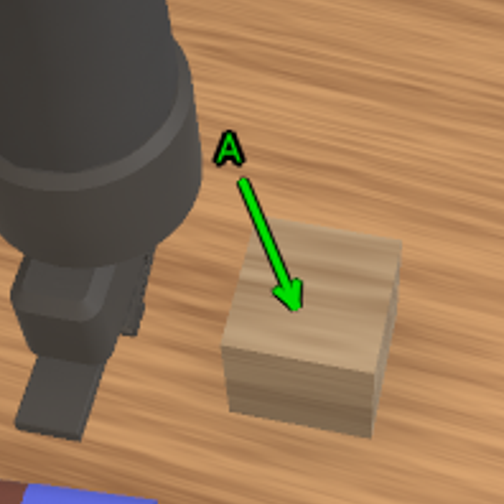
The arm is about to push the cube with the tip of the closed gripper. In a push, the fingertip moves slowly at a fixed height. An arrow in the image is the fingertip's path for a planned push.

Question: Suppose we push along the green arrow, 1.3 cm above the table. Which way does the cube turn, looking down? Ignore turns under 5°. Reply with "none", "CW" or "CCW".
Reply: CCW
